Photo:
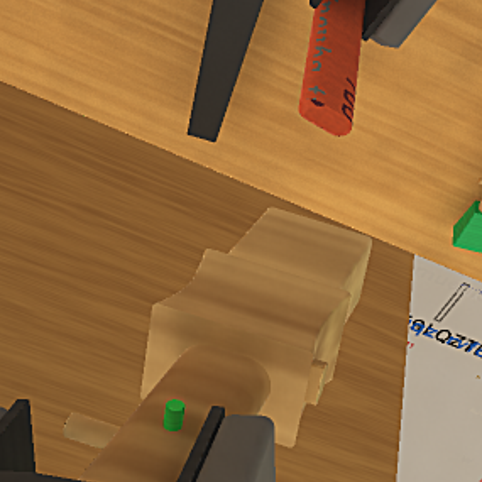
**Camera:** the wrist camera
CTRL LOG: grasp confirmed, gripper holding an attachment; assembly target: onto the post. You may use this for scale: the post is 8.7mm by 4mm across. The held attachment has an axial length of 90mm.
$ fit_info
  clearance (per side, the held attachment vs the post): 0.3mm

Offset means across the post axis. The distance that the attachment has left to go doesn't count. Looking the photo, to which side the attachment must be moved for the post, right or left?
Left
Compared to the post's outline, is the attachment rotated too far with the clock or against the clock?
against
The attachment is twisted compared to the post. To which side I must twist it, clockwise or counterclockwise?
Clockwise
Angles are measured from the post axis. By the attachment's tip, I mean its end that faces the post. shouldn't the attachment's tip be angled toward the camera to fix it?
yes
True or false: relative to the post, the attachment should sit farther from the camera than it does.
False
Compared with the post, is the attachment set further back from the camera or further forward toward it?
Further back
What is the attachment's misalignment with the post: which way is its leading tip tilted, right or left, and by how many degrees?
Right, 14 degrees
